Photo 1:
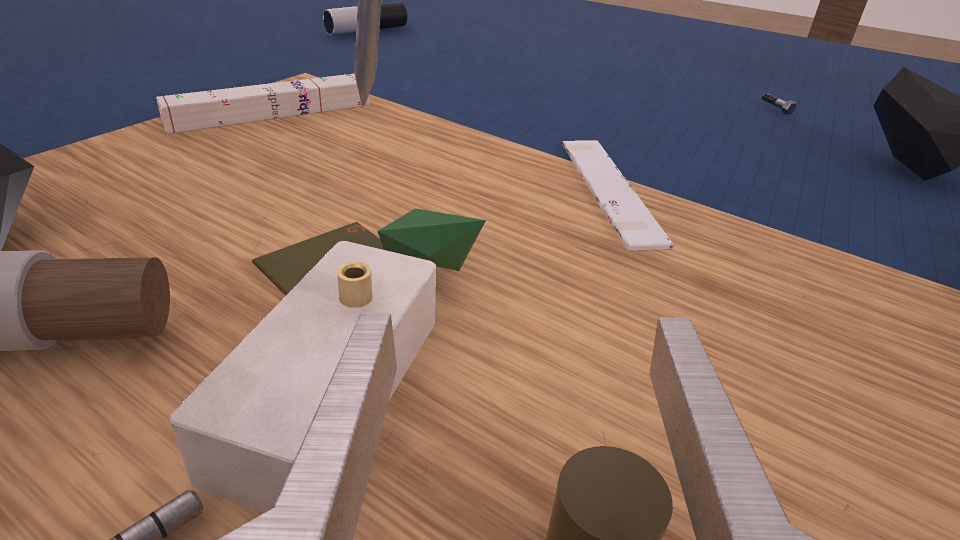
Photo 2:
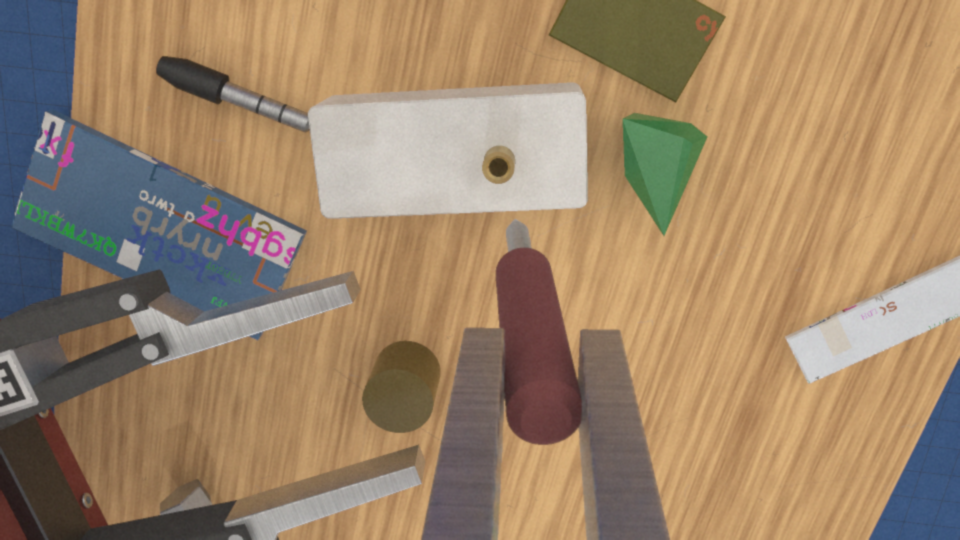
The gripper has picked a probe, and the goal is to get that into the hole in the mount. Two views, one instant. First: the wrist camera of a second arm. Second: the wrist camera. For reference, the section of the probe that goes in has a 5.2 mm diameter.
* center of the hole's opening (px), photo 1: [354, 271]
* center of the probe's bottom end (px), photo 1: [363, 105]
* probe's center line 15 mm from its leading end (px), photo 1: [367, 42]
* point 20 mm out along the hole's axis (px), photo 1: [349, 209]
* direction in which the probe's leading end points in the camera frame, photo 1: [-0.16, 0.83, 0.54]
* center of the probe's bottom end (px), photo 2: [515, 220]
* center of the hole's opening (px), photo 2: [498, 168]
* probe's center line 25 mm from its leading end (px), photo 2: [521, 263]
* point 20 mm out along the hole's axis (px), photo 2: [495, 184]
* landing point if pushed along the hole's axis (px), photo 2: [518, 175]
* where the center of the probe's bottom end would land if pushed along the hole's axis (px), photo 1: [371, 262]
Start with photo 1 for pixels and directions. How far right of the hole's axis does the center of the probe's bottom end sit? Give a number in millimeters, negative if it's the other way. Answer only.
4.9
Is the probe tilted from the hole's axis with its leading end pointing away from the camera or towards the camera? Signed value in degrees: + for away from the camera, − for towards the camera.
-1
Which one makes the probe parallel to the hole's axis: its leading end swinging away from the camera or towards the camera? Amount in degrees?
1 degree away
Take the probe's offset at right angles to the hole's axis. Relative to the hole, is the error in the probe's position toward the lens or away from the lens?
Away from the lens
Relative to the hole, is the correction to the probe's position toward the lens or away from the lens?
Toward the lens
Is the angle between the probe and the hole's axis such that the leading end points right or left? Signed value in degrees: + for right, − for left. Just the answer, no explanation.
-6
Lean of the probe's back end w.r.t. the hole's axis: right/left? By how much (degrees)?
6 degrees right
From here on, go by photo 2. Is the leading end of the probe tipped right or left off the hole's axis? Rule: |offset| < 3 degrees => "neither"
left
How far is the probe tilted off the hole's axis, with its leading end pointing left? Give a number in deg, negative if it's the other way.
4
